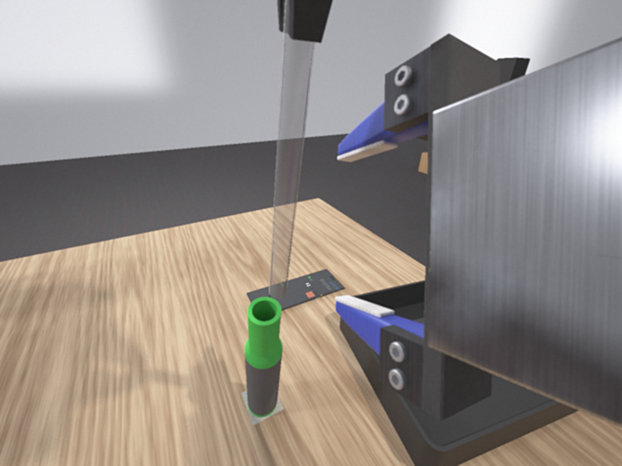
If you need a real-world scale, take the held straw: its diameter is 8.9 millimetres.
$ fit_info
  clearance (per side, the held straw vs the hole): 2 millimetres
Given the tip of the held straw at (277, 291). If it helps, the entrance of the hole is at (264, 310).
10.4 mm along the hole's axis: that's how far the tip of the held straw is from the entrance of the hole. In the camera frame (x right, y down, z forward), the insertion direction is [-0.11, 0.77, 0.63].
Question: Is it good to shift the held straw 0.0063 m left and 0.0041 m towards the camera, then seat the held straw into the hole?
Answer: Yes. It's already straight, so go ahead.
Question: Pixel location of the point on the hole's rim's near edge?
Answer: (263, 321)
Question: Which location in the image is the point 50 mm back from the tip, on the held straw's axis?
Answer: (284, 210)
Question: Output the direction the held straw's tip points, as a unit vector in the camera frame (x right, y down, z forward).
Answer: [-0.12, 0.77, 0.62]
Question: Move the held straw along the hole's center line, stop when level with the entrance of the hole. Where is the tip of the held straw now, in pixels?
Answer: (276, 304)
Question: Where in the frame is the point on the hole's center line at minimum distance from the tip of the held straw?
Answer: (264, 297)
